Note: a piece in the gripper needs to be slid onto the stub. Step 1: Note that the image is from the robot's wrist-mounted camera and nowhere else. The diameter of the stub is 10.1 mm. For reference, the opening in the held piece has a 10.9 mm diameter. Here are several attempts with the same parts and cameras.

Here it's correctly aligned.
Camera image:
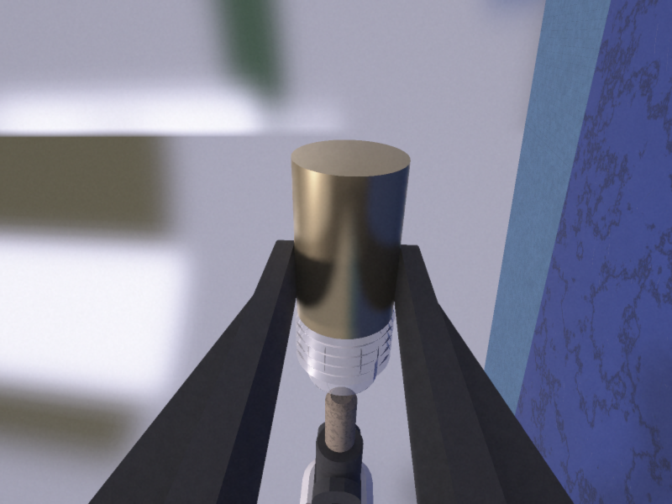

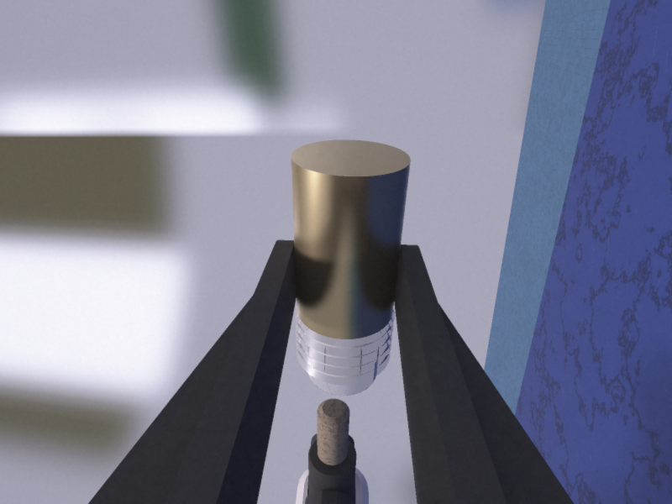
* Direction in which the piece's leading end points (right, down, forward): [-0.02, 0.85, 0.53]

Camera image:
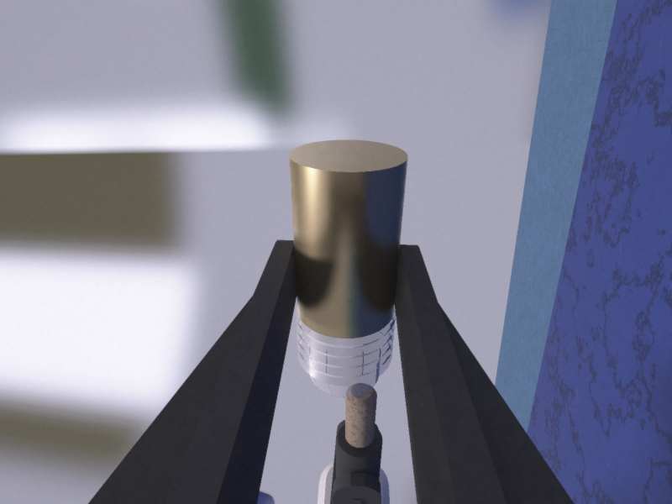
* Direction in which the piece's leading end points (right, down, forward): [-0.01, 0.87, 0.50]

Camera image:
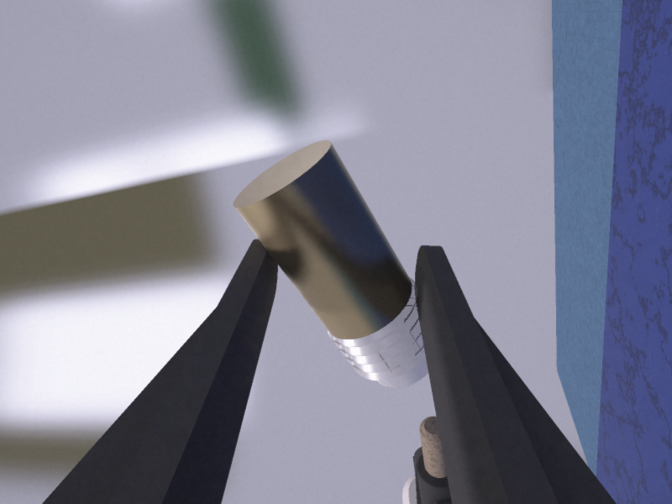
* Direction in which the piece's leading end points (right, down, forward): [0.50, 0.75, 0.44]

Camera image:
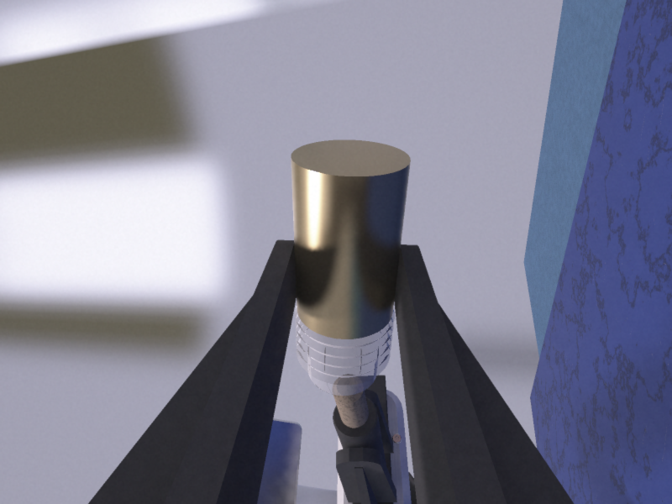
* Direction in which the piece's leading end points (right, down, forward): [-0.02, 0.85, 0.53]

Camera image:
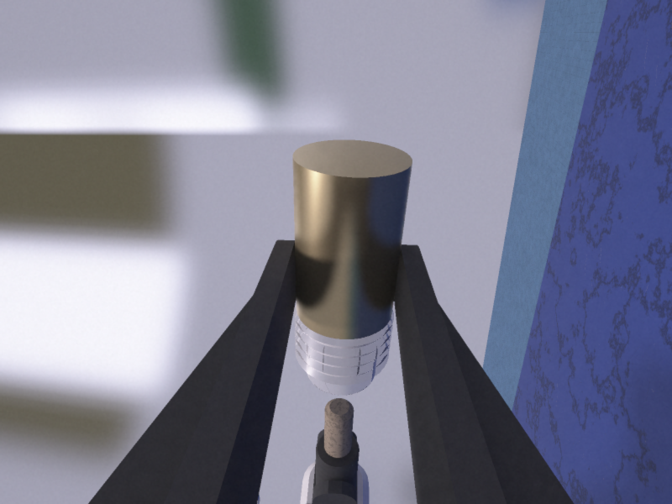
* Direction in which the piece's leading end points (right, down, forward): [-0.04, 0.85, 0.53]

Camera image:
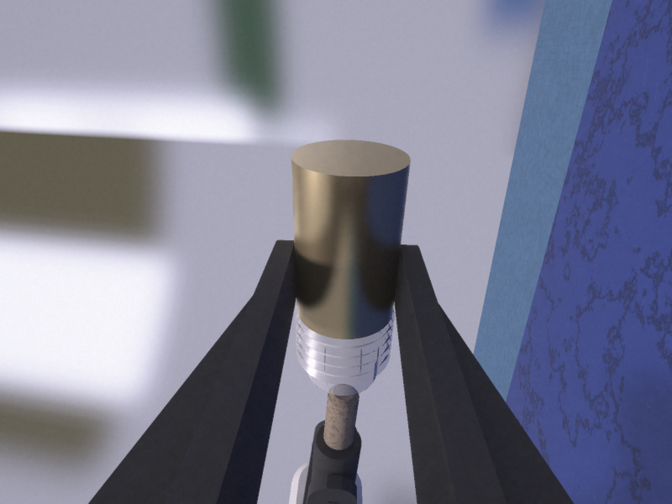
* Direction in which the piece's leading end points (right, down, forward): [-0.02, 0.85, 0.53]

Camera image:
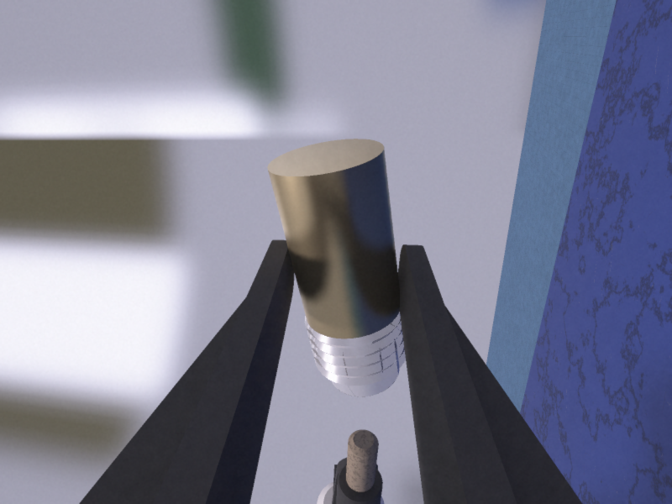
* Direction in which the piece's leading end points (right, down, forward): [0.16, 0.86, 0.49]
